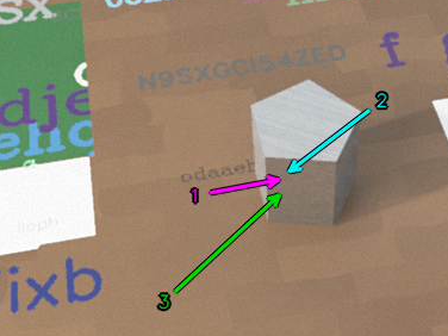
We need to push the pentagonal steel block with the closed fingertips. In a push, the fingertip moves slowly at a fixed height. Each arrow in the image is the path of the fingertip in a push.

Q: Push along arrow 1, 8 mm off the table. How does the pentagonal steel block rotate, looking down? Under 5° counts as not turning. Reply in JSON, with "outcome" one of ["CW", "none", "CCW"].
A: {"outcome": "none"}
